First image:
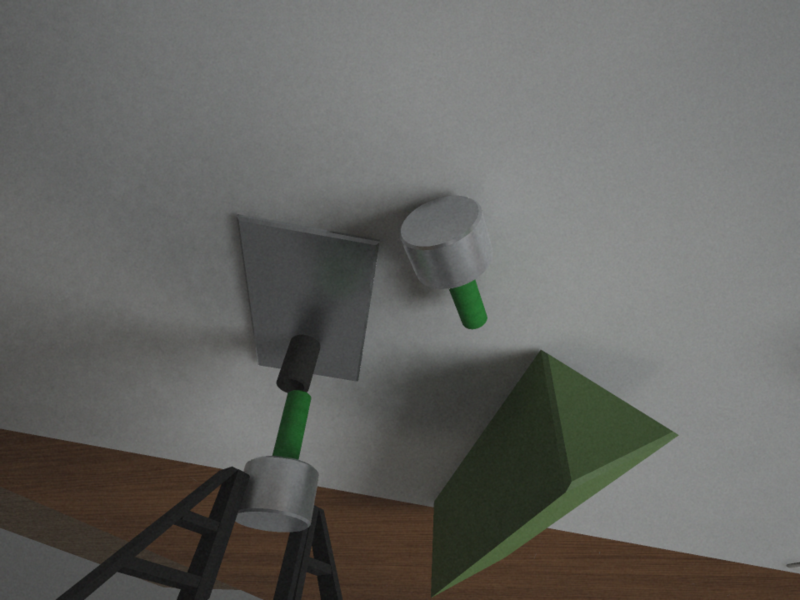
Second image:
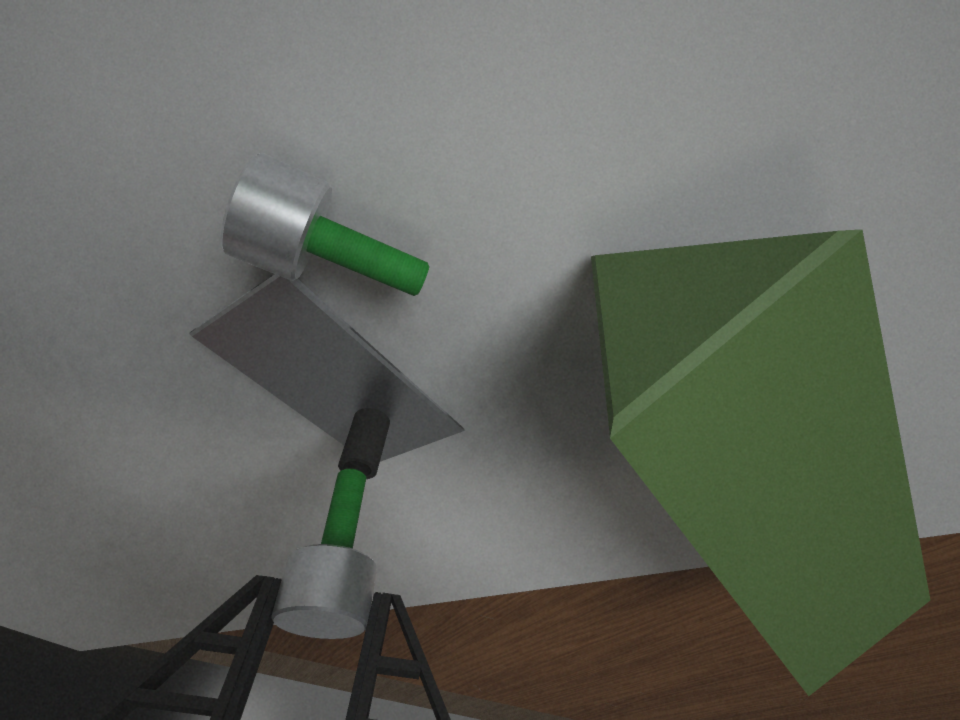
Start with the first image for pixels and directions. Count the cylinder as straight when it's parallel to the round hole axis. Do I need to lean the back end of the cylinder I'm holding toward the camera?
Yes.

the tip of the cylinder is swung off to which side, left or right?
left

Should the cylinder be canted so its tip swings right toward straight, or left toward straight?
Right

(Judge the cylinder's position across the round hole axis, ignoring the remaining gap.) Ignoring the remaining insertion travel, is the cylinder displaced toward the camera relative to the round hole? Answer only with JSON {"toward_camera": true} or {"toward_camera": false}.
{"toward_camera": true}

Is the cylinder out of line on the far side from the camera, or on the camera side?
On the camera side, 3.6 mm.

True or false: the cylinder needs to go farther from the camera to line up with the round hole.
True

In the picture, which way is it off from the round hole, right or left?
right
